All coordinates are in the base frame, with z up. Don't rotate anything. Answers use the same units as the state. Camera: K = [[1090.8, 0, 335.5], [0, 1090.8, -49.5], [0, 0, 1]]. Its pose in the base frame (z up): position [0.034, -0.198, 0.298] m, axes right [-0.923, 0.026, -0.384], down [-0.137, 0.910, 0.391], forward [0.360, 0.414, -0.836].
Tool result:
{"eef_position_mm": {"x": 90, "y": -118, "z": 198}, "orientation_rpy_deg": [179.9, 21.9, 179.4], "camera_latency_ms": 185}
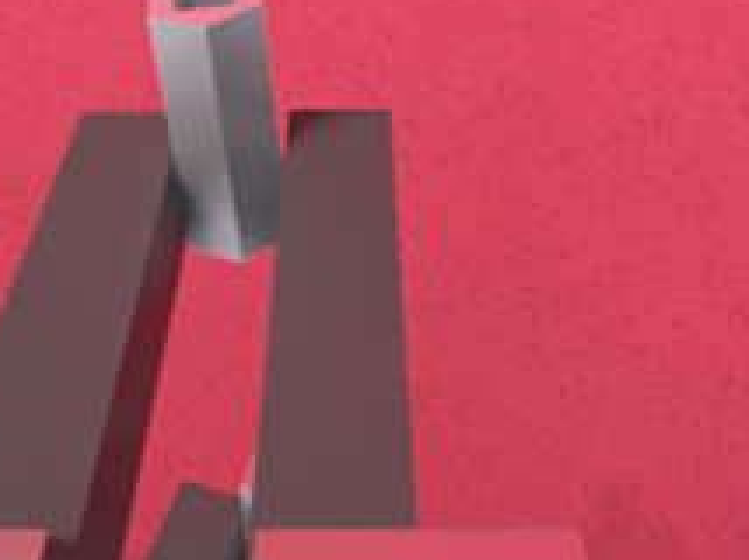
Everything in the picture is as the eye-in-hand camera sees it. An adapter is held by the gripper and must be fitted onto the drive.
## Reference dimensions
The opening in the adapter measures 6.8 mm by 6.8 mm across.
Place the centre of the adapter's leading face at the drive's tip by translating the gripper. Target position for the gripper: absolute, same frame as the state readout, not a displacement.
{"x": 90, "y": -72, "z": 195}
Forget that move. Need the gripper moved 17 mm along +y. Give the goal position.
{"x": 90, "y": -101, "z": 198}
